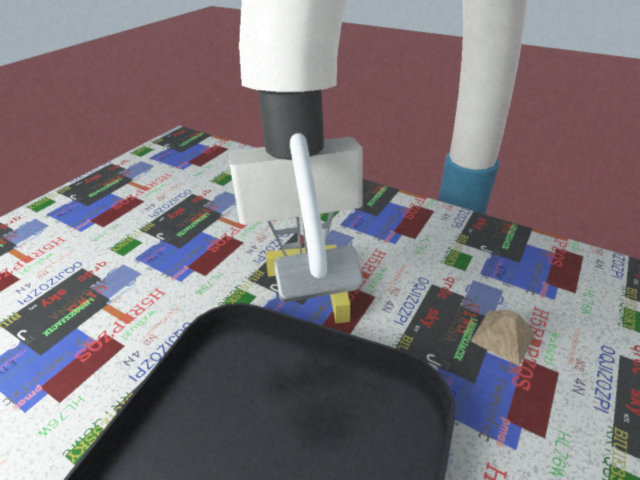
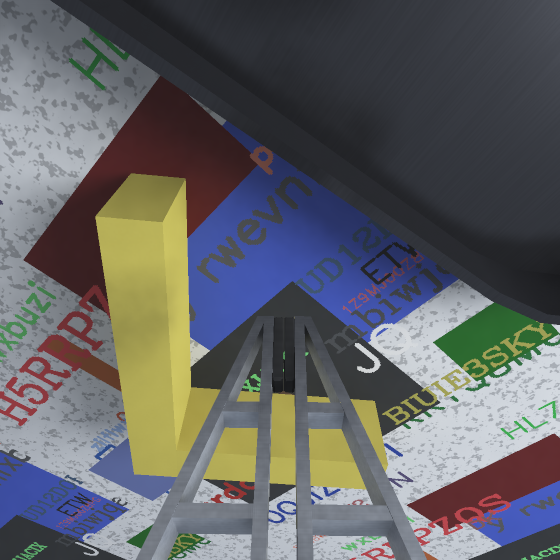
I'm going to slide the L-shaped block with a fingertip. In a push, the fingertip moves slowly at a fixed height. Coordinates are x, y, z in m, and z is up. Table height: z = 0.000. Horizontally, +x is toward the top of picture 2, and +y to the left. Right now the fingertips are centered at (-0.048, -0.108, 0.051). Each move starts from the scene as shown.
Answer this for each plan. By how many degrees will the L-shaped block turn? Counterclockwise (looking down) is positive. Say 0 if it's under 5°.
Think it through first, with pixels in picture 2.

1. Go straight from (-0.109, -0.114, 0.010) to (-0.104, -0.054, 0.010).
Center of mass: (214, 385)
Path: (300, 382) to (136, 370)
The line of the push goes through the center of mass.
That leaves almost no lever to turn it.
Answer: 0

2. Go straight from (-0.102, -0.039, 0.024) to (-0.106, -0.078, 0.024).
Center of mass: (214, 385)
Path: (78, 396) to (196, 404)
The line of the push goes through the center of mass.
That leaves almost no lever to turn it.
Answer: 0

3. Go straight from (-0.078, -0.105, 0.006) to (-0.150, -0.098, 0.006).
Center of mass: (214, 385)
Path: (273, 309) to (259, 443)
Looking along the push, its line passes 0.019 m left of the center of mass.
Pushing on the left turns it clockwise.
Answer: -6

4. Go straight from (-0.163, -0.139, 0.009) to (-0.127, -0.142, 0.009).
Center of mass: (214, 385)
Path: (353, 468) to (370, 412)
Looking along the push, its line passes 0.061 m right of the center of mass.
Pushing on the right turns it counterclockwise.
Answer: 14

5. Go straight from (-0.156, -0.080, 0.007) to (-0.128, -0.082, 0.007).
Center of mass: (214, 385)
Path: (217, 454) to (218, 409)
Looking along the push, its line passes 0.001 m right of the center of mass.
That leaves almost no lever to turn it.
Answer: 0
